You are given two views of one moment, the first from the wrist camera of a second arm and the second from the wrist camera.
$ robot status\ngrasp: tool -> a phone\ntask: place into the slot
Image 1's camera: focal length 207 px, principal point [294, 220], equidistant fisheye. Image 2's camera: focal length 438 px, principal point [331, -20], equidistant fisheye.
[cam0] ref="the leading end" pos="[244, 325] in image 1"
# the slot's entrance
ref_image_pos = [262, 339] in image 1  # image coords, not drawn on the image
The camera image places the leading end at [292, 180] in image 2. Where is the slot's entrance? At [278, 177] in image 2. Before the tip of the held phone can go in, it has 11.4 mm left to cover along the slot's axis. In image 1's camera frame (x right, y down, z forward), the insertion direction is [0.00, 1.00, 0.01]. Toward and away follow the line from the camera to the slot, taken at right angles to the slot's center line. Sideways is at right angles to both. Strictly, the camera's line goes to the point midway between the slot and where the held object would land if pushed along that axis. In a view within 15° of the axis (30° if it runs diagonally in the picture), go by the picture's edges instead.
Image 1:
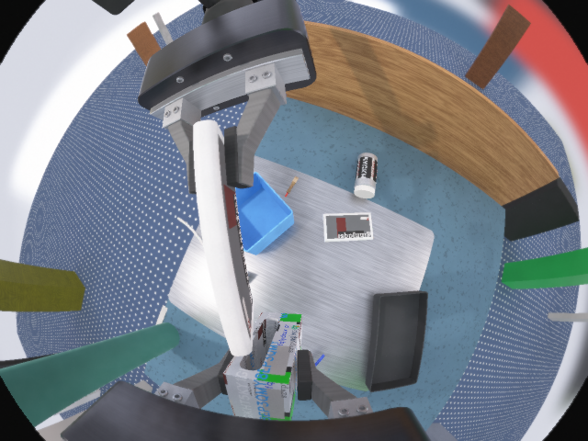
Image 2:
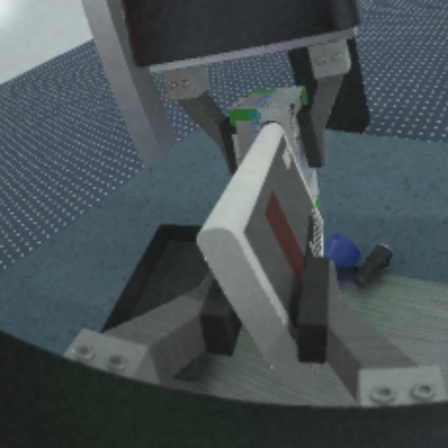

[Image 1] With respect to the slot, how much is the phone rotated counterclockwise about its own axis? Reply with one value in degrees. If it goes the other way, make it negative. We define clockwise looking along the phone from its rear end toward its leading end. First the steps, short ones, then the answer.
Across its leading end, its midline runs from [235, 326] to [253, 324]
Matched to the slot, that would run from [236, 324] to [252, 325]
So it's rolled about 15° counterclockwise
=> 15
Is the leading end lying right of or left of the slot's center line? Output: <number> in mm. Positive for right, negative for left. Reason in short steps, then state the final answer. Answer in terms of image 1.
Leading end at [244, 325], slot at [262, 339]
Gap along the axis ≈ 11.4 mm
Pushed straight in, it lands at [245, 340]
Its miss has a component of 17.0 px left
Scale that way ≈ 1.59 px/mm
Offset = 17.0 / 1.59 = 10.7 mm
=> -10.7
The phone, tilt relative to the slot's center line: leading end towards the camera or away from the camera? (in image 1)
away
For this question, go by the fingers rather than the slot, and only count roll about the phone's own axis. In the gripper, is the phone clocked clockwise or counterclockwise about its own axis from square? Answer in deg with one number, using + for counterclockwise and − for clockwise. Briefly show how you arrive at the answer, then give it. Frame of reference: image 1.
Across its leading end, its midline runs from [235, 326] to [253, 324]
Square in the fingers, that would run from [236, 324] to [252, 325]
So it's rolled about 22° counterclockwise
=> 22
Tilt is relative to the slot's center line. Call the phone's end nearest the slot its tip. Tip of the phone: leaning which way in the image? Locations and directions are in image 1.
Right
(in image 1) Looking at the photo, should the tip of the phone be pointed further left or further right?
It should be pointed further left.
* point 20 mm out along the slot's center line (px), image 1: [261, 312]
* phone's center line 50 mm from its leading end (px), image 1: [227, 245]
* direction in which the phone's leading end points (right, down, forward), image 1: [0.12, 0.99, 0.06]
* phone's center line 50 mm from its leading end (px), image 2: [282, 226]
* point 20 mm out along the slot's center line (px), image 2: [269, 194]
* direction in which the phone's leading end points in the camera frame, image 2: [0.00, 0.08, 1.00]
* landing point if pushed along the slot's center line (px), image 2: [297, 170]
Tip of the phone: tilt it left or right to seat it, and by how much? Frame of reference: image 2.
Right by 4°
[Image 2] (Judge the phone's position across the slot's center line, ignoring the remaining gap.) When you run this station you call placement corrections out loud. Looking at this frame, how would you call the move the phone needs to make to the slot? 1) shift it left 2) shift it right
1
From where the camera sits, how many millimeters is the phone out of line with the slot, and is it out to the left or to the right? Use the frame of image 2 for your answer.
7.1 mm, to the right
